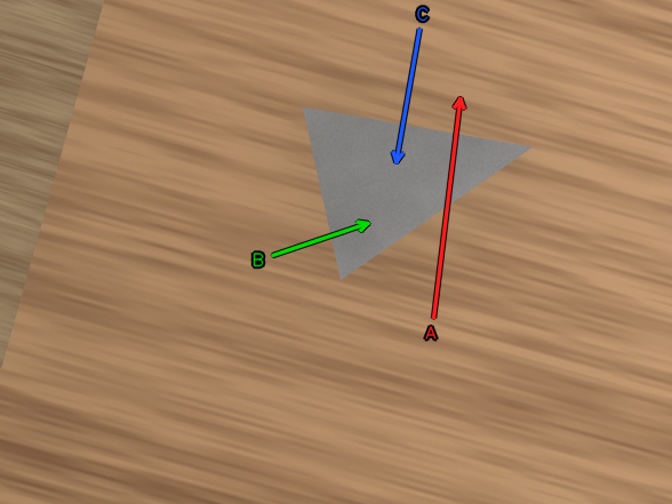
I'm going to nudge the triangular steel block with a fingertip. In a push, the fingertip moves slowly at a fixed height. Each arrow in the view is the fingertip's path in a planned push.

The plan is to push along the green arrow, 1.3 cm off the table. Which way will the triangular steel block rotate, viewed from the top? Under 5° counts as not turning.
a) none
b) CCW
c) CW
b

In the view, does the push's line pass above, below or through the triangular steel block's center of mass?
Below it

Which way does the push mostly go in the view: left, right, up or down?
right
